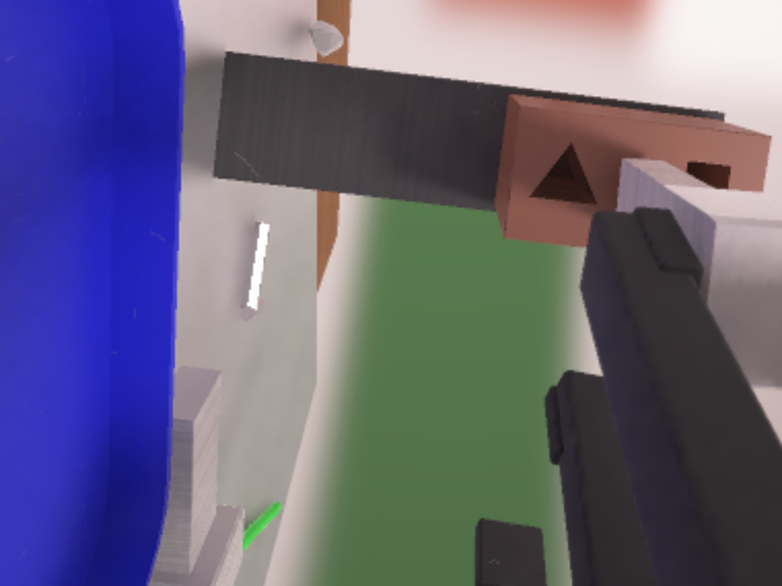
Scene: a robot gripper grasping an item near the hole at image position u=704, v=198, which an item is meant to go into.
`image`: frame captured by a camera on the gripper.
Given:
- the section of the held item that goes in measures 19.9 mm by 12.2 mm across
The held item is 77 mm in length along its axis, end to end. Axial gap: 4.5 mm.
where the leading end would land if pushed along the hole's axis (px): (635, 190)

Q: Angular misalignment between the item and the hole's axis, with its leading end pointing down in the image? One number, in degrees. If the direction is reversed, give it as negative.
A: 0.2

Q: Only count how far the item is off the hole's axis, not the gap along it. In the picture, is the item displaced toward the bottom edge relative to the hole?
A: No

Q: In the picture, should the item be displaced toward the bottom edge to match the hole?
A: Yes
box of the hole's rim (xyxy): [677, 160, 731, 235]
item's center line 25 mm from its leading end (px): (672, 219)
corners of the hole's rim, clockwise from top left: (687, 160), (731, 166), (720, 235), (677, 230)
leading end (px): (640, 194)

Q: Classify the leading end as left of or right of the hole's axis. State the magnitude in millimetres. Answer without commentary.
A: 19.7 mm left
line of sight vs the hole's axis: 25.2°

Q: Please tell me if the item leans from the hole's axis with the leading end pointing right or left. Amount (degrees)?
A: 0.8° left
